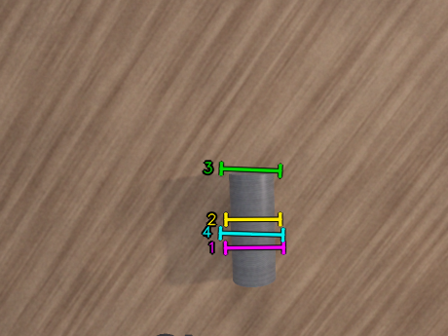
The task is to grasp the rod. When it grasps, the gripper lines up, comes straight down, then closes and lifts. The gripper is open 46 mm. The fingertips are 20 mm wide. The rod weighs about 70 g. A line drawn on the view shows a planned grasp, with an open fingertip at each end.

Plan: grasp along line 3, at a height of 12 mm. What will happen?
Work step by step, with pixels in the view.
Open fingertips: (221, 168) and (280, 171)
Way in: clear.
The fingers overlap it by 23 mm from their tips.
Width at the pads: 34 mm
Once gripped, the pads press on it head-on.
Weight: about 70 g
Center of mass: (253, 226), 40 mm horizontally from the middle of where it's gripped
The pads can hold that.
Answer: It's held firmly, and lifts cleanly.
